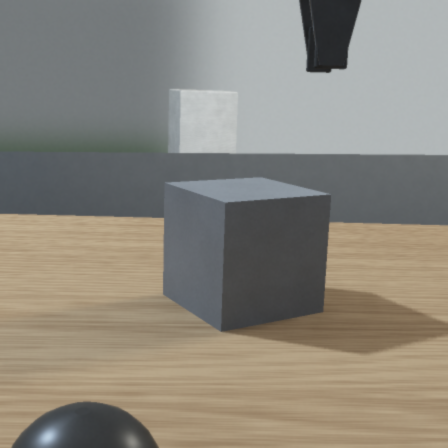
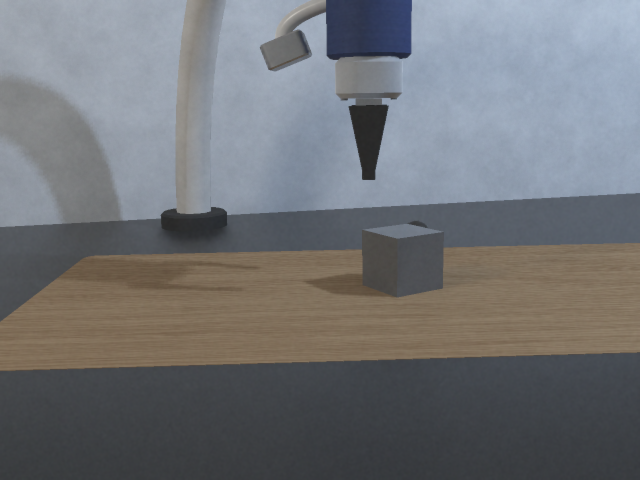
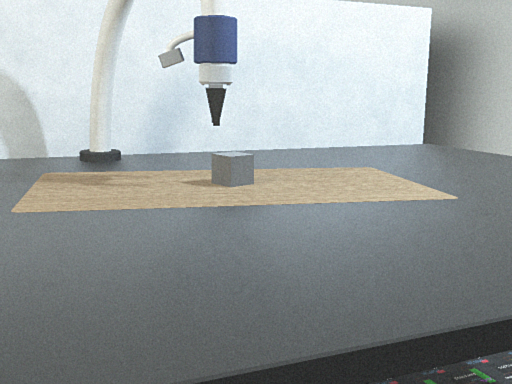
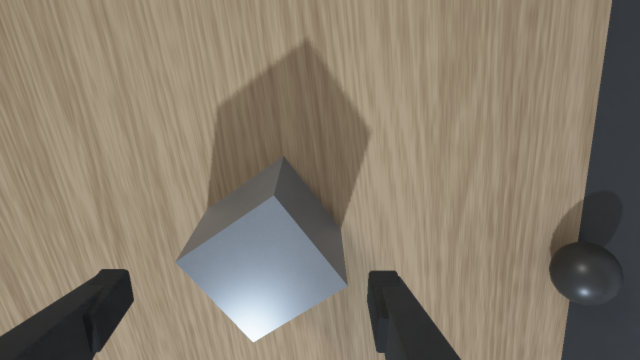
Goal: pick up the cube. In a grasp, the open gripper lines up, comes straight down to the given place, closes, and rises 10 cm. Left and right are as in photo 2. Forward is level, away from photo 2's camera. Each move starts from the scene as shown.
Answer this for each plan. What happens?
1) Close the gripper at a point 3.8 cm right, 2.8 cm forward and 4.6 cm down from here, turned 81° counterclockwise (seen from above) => The fingers miss it, and close on air.
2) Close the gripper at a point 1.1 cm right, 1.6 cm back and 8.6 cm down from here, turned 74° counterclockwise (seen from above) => A finger hits the cube on the way in.
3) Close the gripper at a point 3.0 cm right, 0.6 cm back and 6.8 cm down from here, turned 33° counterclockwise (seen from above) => It's held firmly, and lifts cleanly.
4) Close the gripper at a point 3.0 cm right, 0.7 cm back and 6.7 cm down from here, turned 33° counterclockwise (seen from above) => It's held firmly, and lifts cleanly.
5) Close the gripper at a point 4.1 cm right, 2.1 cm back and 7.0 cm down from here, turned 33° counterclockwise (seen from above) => A finger hits the cube on the way in.
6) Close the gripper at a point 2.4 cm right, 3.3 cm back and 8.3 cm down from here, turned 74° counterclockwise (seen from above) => It slips out as the fingers close.
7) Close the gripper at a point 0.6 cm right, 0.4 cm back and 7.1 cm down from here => It slips out as the fingers close.
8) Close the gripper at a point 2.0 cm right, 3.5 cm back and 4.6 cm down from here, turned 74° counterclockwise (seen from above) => The fingers miss it, and close on air.
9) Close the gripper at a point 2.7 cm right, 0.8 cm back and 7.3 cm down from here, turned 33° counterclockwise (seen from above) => It's held firmly, and lifts cleanly.
